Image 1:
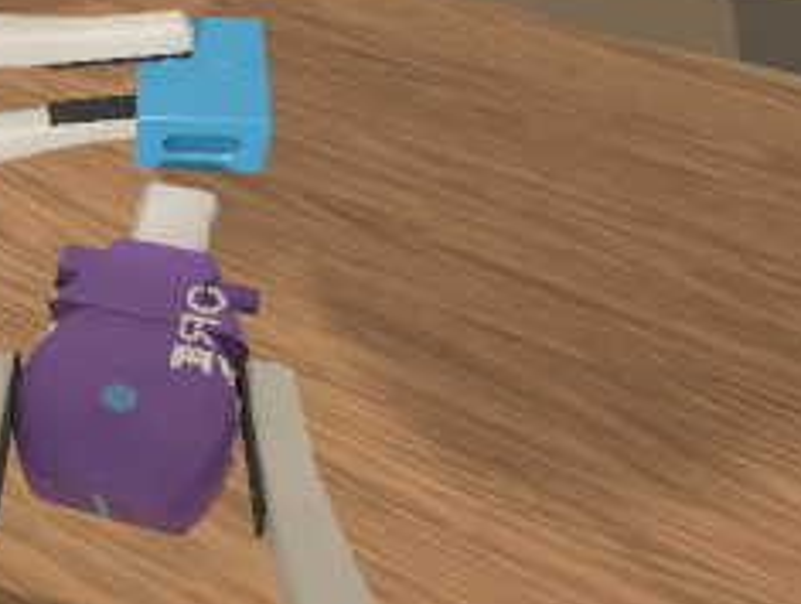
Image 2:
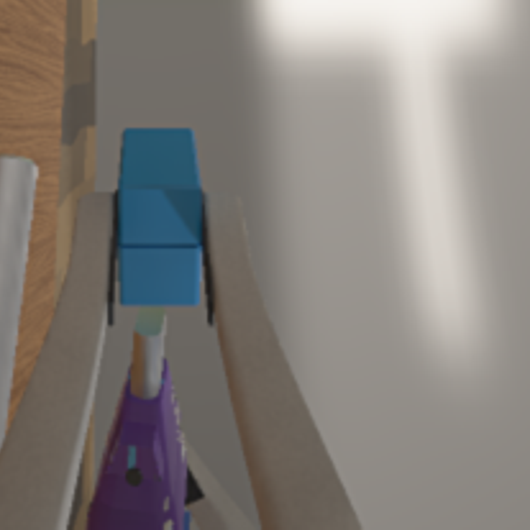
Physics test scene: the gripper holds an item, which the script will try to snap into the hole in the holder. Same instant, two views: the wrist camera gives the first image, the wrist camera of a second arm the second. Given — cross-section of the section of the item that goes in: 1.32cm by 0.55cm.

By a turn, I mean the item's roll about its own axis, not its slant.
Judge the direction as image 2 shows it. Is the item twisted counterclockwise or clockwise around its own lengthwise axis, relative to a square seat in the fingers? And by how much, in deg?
Clockwise, 7°
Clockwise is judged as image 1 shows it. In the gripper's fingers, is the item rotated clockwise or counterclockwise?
Counterclockwise
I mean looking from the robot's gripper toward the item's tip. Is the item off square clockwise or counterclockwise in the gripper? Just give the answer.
Counterclockwise
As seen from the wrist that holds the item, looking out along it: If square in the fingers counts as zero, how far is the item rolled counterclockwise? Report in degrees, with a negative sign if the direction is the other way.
7
